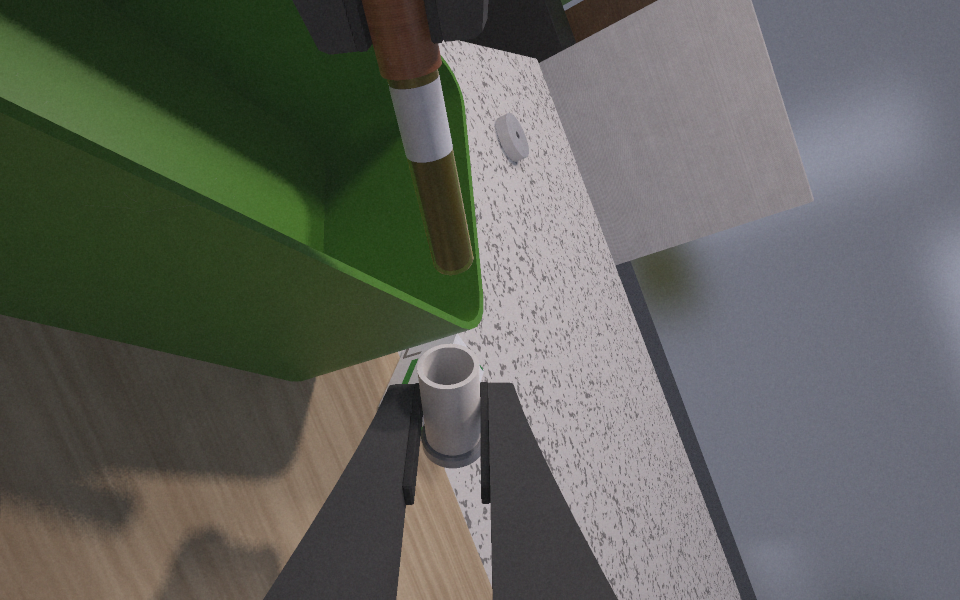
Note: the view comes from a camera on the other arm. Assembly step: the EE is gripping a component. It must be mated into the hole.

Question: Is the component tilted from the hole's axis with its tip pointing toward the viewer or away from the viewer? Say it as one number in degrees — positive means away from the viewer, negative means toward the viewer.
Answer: 0.8
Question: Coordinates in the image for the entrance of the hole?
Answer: (448, 365)
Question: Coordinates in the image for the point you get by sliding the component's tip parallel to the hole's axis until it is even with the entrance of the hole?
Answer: (458, 340)
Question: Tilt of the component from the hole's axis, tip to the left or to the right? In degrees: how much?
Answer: 7.0 deg right
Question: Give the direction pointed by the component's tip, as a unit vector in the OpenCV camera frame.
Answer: [0.14, 0.74, 0.65]
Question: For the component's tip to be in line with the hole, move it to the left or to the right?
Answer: Left
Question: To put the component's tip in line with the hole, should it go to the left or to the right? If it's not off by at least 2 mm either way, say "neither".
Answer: Left
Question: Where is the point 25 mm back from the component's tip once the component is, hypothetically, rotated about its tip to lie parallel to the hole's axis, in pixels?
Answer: (448, 169)
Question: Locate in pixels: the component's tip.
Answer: (454, 263)
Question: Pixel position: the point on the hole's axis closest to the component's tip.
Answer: (441, 287)
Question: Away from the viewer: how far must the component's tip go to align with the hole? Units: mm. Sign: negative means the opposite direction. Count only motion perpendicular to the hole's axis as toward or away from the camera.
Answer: -8.8
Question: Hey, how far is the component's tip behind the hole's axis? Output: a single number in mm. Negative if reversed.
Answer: 8.8
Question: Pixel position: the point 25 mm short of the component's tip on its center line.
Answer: (433, 171)
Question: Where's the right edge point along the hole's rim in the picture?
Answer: (473, 363)
